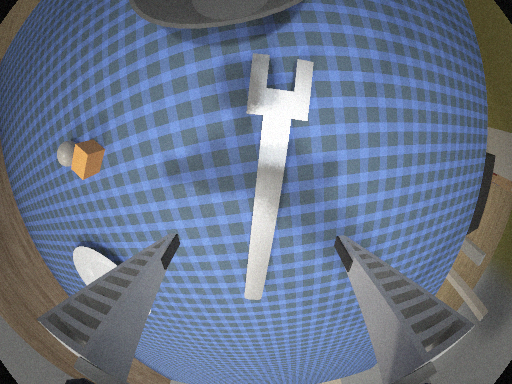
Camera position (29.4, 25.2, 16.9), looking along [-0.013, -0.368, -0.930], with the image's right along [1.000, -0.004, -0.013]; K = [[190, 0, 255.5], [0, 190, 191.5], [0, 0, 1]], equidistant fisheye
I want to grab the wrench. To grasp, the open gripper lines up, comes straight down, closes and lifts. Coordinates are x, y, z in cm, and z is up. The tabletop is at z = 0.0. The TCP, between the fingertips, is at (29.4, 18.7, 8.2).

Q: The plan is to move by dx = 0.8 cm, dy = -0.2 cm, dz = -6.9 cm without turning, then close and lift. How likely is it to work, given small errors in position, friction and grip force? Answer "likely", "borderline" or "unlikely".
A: borderline

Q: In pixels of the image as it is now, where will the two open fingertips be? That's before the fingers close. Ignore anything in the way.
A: (215, 197) and (317, 198)

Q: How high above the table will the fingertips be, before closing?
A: 1.3 cm

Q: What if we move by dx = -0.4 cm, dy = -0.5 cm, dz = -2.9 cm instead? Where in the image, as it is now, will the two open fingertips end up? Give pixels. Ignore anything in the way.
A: (189, 221) and (315, 223)

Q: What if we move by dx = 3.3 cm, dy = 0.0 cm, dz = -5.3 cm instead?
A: (241, 202) and (348, 203)
